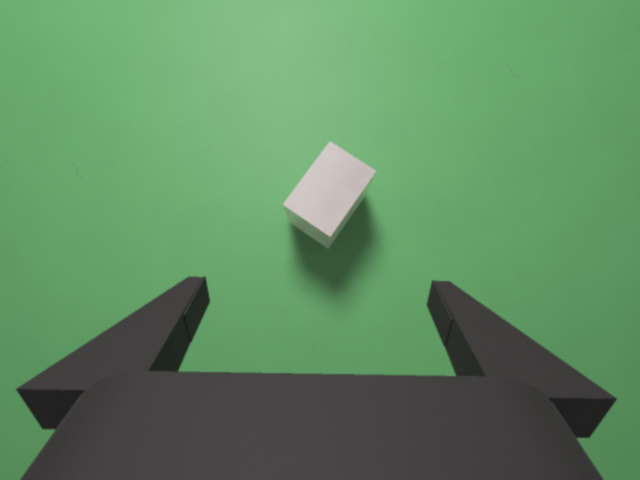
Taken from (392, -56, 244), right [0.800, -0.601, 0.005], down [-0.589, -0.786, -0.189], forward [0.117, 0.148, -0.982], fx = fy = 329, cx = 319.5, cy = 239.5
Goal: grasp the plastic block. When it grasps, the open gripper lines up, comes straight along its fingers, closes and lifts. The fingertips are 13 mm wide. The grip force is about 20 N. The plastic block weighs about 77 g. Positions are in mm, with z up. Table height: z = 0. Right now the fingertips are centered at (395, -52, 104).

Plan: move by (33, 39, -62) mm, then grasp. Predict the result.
It slips out of the fingers as they lift.
